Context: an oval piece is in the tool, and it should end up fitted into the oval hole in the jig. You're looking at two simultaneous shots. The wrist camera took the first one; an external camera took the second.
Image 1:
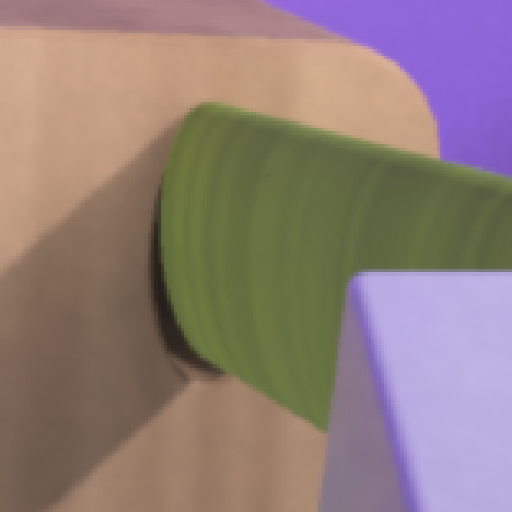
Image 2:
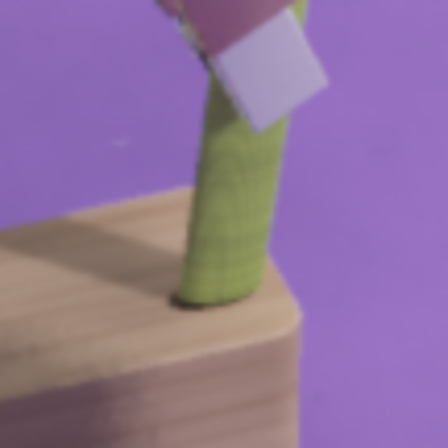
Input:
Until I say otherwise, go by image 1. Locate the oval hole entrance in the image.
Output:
x=211, y=253
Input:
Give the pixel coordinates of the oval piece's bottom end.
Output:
x=214, y=231
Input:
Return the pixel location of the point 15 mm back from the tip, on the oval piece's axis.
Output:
x=309, y=272
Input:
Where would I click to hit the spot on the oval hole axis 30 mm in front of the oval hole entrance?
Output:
x=377, y=411
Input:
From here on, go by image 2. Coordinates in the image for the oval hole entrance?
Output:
x=211, y=294
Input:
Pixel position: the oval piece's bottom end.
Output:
x=220, y=287
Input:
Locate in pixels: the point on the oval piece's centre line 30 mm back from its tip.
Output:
x=239, y=156
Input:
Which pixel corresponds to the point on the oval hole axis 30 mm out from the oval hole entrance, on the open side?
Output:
x=211, y=157
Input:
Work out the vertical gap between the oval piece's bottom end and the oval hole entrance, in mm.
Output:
1 mm
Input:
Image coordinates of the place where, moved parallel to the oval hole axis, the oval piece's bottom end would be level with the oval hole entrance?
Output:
x=220, y=291
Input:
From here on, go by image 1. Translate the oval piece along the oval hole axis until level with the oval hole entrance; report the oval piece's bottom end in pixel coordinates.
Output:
x=210, y=227
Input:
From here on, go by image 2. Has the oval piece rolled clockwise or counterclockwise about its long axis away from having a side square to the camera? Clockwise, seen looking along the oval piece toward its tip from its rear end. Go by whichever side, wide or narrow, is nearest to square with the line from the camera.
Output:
counterclockwise
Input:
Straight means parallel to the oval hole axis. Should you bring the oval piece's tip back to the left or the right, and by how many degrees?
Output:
The right, 7°
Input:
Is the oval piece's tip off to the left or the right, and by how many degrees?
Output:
The left, 7°
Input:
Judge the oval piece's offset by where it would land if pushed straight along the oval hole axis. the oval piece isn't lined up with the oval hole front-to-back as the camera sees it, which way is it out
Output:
back, away from the camera
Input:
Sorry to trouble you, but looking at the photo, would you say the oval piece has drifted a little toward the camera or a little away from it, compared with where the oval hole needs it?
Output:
away
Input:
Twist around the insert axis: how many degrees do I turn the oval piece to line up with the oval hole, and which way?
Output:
3°, clockwise
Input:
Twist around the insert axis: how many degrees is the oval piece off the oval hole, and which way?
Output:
3°, counterclockwise
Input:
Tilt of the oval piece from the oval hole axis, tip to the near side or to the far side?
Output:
far side
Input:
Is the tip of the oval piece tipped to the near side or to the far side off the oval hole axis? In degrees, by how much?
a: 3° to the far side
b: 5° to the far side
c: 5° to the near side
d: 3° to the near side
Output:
a
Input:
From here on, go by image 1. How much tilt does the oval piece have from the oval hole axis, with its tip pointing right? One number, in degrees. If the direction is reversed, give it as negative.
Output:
-5
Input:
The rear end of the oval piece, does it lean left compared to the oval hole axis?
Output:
no
